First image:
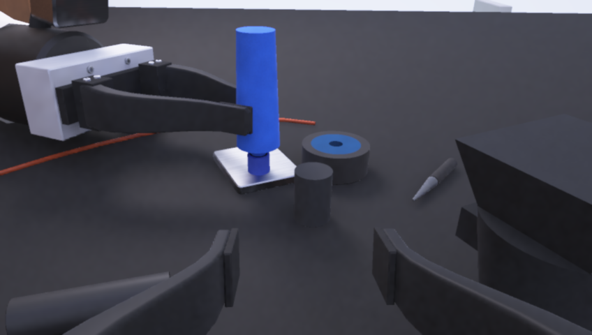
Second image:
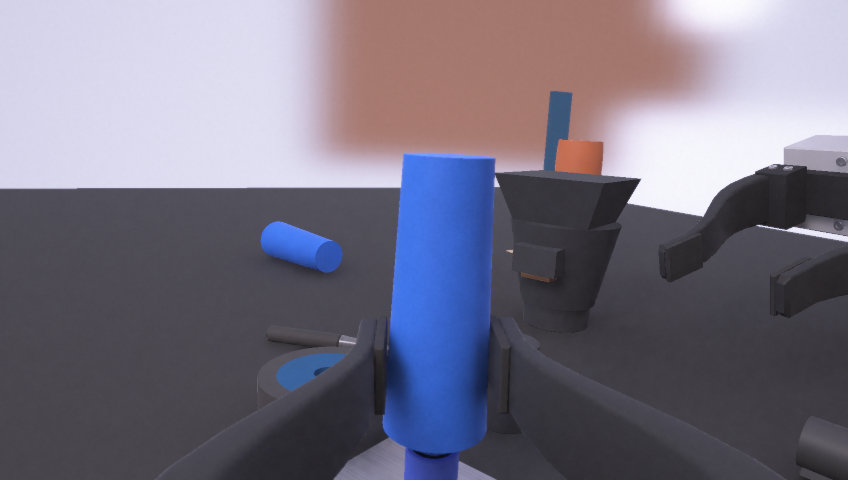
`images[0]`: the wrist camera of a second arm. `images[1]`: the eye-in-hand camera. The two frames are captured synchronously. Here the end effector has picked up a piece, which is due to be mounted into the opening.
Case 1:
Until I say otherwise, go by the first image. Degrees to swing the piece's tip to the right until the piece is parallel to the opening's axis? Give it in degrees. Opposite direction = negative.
0
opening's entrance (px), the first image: [258, 153]
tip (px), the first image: [258, 153]
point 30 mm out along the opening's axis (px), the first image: [257, 108]
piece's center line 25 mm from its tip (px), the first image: [257, 116]
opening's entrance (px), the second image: [432, 446]
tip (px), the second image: [433, 445]
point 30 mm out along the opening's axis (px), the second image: [438, 339]
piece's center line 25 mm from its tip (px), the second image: [438, 357]
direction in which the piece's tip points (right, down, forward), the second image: [-0.05, 0.98, 0.19]
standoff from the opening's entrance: 0.2 mm
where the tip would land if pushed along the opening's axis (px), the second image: [433, 446]
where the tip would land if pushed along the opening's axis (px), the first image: [258, 153]
